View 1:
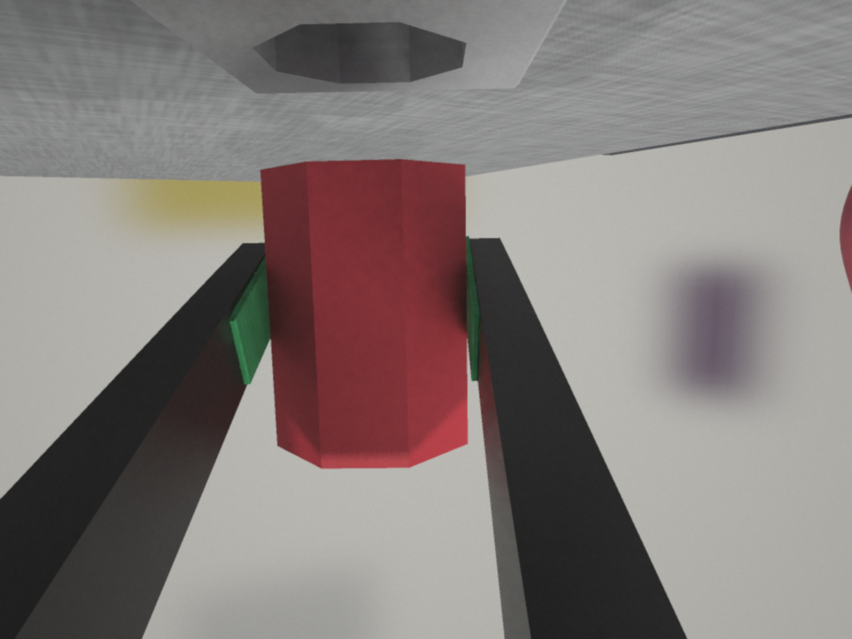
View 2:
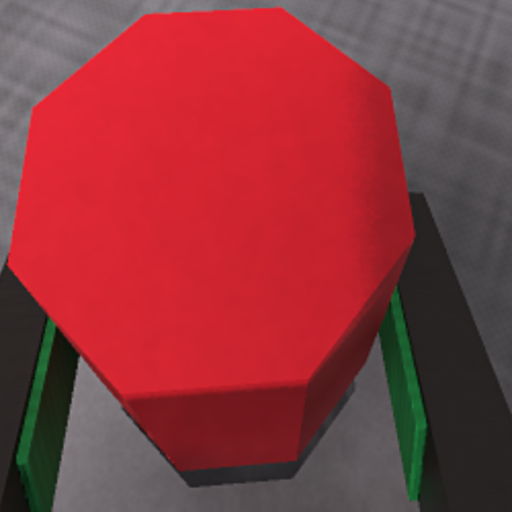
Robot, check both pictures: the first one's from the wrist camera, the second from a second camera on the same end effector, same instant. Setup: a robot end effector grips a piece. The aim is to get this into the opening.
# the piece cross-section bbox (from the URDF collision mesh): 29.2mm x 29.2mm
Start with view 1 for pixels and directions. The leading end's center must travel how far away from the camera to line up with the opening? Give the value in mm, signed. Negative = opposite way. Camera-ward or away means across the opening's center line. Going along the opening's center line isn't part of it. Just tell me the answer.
0.2
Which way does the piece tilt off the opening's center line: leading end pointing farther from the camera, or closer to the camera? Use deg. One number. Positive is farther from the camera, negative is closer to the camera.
0
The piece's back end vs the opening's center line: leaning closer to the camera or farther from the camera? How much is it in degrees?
0°
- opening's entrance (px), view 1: [364, 58]
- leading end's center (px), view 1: [367, 171]
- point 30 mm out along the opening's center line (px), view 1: [369, 261]
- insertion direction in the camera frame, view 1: [-0.01, -0.99, -0.15]
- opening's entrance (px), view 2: [238, 345]
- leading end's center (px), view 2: [234, 313]
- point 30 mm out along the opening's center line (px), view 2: [230, 275]
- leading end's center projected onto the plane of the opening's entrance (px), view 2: [238, 347]
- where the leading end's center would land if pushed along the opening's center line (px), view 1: [364, 57]
